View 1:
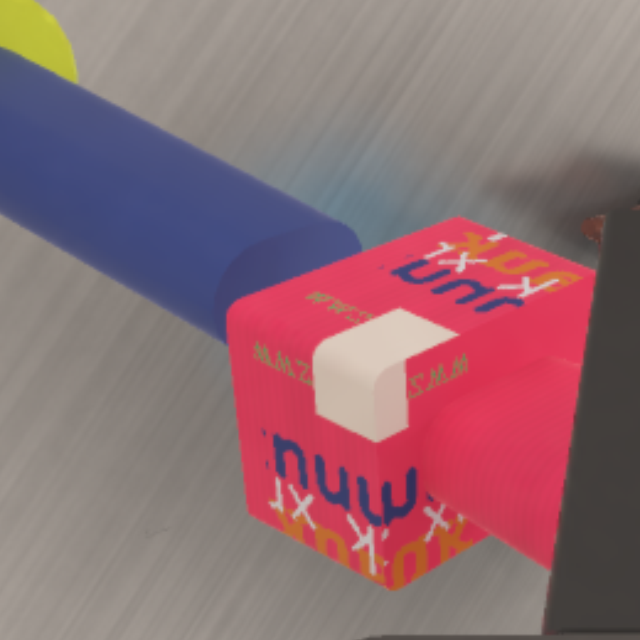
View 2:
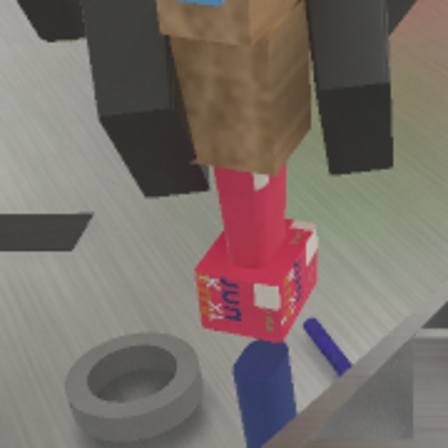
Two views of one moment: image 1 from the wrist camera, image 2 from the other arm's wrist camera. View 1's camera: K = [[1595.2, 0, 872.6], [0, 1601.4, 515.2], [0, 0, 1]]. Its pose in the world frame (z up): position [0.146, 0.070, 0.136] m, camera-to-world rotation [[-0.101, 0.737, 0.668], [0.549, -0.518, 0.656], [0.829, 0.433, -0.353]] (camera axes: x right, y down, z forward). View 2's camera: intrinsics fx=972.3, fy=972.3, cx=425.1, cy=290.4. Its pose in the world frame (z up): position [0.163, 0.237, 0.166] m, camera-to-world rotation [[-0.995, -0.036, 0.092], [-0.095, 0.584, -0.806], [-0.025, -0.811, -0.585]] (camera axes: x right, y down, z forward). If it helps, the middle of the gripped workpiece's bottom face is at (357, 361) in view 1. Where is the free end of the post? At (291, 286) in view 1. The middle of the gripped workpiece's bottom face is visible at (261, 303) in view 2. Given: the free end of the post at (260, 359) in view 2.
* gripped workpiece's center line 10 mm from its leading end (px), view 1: (490, 422)
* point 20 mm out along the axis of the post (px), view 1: (543, 424)
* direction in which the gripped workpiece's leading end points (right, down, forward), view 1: [-0.84, -0.37, 0.39]
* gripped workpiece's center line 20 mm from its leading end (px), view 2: (253, 193)
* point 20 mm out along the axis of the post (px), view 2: (243, 254)
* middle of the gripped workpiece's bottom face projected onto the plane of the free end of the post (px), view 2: (268, 347)
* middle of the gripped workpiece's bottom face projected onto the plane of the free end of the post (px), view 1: (249, 300)

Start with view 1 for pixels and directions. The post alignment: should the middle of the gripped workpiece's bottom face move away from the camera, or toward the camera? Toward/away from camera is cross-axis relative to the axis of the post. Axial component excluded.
away

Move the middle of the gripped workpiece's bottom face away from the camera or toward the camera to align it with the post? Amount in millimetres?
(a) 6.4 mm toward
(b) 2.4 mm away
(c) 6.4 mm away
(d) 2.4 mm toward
b

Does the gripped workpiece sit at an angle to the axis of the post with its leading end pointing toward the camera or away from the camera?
away

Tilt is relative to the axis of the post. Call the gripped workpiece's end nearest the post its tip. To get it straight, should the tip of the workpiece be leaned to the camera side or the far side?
Lean it 3° to the camera side.

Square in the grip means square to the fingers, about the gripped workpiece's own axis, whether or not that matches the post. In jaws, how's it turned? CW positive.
+21°

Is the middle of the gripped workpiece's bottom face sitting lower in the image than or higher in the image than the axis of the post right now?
lower

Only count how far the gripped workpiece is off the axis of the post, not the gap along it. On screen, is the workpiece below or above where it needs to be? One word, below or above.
below

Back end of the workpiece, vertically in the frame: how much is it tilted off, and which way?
3°, up

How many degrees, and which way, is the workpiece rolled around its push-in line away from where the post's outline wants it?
2° counterclockwise.

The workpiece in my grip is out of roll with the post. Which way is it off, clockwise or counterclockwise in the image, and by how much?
Counterclockwise, by 2°.

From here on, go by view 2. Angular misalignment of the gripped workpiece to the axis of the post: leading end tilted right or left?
left

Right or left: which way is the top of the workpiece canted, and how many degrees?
Right, 4 degrees
